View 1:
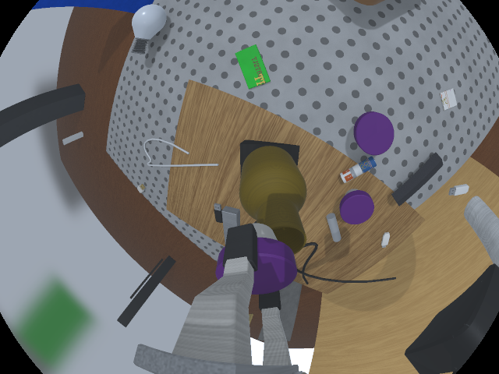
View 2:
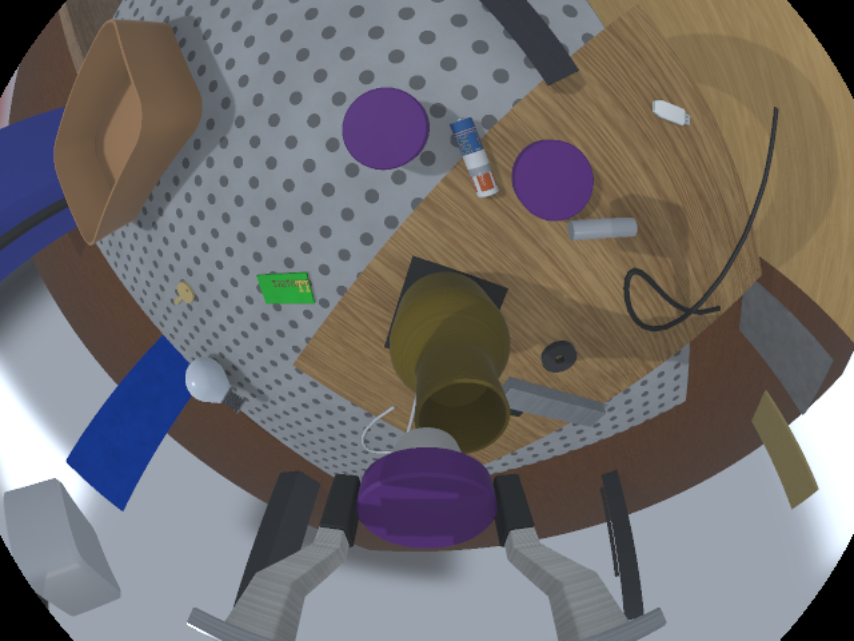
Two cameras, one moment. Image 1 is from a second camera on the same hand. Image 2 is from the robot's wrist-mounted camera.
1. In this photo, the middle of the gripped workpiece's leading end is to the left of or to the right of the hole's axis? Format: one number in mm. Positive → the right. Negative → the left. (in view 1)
-18.5
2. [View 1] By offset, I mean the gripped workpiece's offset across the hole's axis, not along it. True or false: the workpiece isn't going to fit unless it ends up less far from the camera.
False
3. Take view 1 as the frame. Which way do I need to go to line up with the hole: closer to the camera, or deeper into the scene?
Deeper into the scene.
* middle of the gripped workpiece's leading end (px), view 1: (255, 236)
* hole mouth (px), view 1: (282, 243)
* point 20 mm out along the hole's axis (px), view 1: (285, 265)
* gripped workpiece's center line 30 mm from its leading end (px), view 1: (256, 272)
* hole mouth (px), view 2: (463, 420)
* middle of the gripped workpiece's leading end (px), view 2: (426, 450)
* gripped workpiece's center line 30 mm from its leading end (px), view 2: (426, 508)
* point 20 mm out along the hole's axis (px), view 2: (469, 455)
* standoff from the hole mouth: 0.2 mm
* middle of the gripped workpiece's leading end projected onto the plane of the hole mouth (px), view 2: (426, 450)
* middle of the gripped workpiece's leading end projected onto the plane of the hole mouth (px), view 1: (255, 236)
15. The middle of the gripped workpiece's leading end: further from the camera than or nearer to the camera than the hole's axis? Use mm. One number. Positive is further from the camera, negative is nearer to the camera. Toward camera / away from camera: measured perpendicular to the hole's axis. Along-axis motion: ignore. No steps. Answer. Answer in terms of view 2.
15.0
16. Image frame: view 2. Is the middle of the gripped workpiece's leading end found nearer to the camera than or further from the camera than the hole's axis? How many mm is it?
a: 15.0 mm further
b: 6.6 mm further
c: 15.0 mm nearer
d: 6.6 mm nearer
a
